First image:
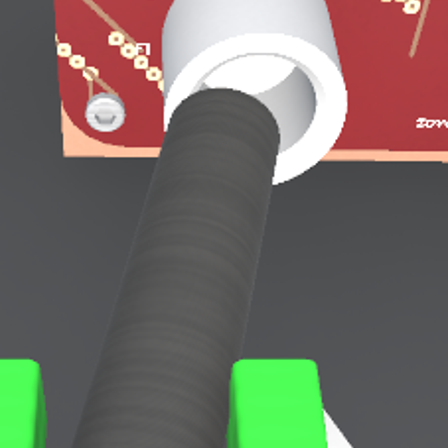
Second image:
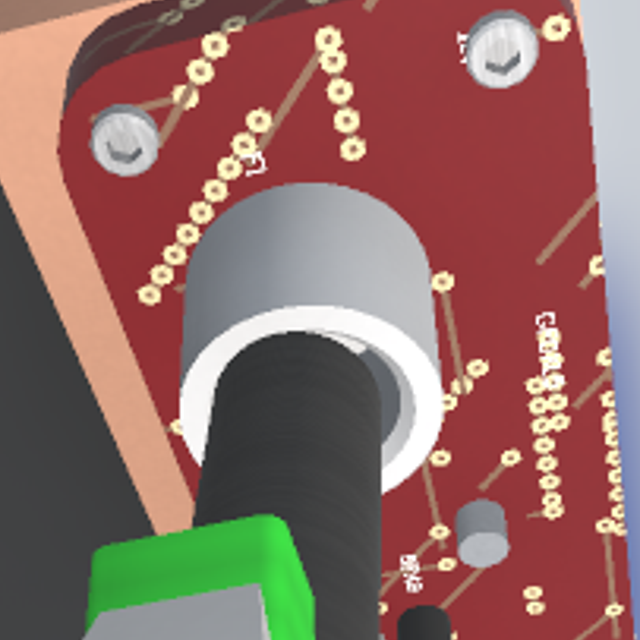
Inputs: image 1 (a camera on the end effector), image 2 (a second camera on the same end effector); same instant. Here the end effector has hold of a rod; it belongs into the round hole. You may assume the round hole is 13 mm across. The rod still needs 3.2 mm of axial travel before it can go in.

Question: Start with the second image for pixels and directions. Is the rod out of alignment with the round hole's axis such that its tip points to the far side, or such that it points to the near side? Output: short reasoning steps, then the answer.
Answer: If it were straight, the rod would be seen about 41° from end-on
It's seen about 30° from end-on
Its tail end leans 41 - 30 = 11° to the near side, so its tip points to the far side
Answer: far side

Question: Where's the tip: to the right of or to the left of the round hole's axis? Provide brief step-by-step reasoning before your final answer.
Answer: Tip at (296, 409), round hole at (311, 415)
Gap along the axis ≈ 3.2 mm
Pushed straight in, it lands at (296, 379)
Its miss has a component of 13.9 px left
Scale that way ≈ 14.08 px/mm
Offset = 13.9 / 14.08 = 1.0 mm
Answer: left

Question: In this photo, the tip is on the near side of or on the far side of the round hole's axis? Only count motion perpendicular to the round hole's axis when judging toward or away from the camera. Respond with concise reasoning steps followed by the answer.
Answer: The second image: tip at (296, 409), round hole at (311, 415)
The first image: tip at (223, 137), round hole at (254, 116)
Let g be the gap along the axis, d the offset away from the second image's camera, and s the offset to the right in the second image
s ≈ -1.0 mm
In the second image it looks -0.4 mm out along the axis: 0.65 g + 0.76 d + 0.01 s = -0.4
In the first image it looks -3.4 mm across the axis (right is positive): 0.91 d + 0.42 s = -3.4
Solving: g = 3.2 mm, d = -3.3 mm
Answer: near side

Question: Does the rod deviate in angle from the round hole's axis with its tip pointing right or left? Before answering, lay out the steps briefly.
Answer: Tip at (296, 409)
10 mm back along its center line: (290, 488)
If it were straight, that would be at (298, 512)
The difference has a component of 8.0 px left
At about 15.51 px/mm, that's 8.0 / 15.51 = 0.5 mm
Its tail end leans asin(0.5 / 10) = 3° that way, so its tip points right
Answer: right
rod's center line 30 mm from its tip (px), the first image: (170, 357)
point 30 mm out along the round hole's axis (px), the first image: (280, 331)
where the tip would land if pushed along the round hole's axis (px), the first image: (221, 118)
